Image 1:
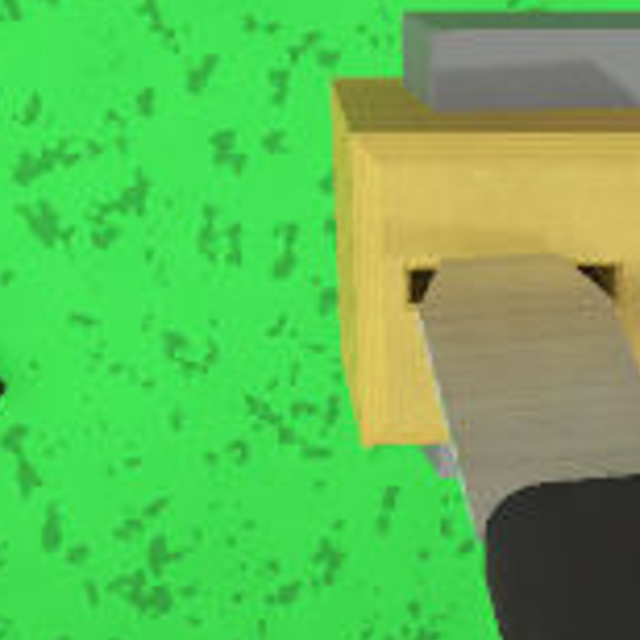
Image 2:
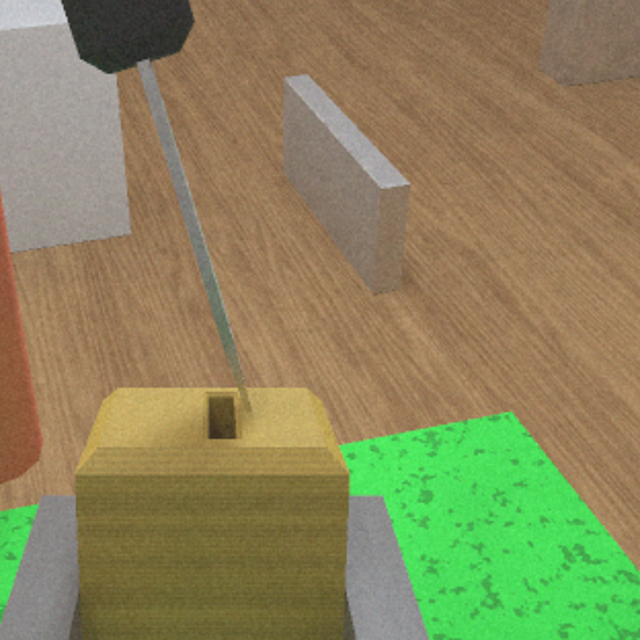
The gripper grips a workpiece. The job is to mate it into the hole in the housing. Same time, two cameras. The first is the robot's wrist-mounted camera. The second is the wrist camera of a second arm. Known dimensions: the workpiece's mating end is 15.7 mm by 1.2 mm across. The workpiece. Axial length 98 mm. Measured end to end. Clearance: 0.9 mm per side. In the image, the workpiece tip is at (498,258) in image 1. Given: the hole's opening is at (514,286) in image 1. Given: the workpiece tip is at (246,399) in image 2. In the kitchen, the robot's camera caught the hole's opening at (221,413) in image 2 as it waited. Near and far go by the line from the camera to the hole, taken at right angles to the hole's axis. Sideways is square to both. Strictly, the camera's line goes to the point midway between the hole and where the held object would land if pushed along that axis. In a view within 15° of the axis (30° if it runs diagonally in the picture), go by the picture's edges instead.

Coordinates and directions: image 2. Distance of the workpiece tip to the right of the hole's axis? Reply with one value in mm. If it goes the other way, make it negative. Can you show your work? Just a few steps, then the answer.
Tip at (246,399), hole at (221,413)
Gap along the axis ≈ 1.2 mm
Pushed straight in, it lands at (246,409)
Its miss has a component of 24.4 px to the right
Scale that way ≈ 9.01 px/mm
Offset = 24.4 / 9.01 = 2.7 mm
=> 2.7
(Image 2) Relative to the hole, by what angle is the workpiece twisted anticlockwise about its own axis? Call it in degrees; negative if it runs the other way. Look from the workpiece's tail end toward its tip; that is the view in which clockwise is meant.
2
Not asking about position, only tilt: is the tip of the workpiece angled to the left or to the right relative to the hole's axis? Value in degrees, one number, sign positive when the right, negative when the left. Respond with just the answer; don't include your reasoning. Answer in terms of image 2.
17
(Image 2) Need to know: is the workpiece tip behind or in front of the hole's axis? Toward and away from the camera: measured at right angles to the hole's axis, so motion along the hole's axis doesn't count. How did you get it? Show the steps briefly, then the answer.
Image 2: tip at (246,399), hole at (221,413)
Image 1: tip at (498,258), hole at (514,286)
Let g be the gap along the axis, d the offset away from image 2's camera, and s the offset to the right in image 2
s ≈ 2.7 mm
In image 2 it looks 1.6 mm out along the axis: 0.96 g + 0.28 d = 1.6
In image 1 it looks 0.0 mm across the axis (right is positive): -0.87 d + 0.49 s = 0.0
Solving: g = 1.2 mm, d = 1.5 mm
=> behind
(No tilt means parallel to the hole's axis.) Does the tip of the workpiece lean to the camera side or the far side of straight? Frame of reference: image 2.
It leans to the far side, by 3°.
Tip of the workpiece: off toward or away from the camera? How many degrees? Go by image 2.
Away, 3°
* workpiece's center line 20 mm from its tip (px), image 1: (543,393)
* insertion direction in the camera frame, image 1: [-0.24, -0.42, 0.88]
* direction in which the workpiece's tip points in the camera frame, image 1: [-0.25, -0.66, 0.71]
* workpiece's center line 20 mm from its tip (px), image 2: (193,224)
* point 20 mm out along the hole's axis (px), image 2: (222,229)
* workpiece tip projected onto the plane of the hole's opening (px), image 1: (496,254)
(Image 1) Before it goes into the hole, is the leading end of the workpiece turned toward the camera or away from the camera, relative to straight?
toward
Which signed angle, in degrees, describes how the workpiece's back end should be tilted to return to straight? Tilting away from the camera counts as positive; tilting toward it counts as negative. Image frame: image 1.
-16°
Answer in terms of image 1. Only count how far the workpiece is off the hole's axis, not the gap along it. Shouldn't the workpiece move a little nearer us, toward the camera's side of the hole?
No
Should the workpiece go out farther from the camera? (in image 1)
Yes
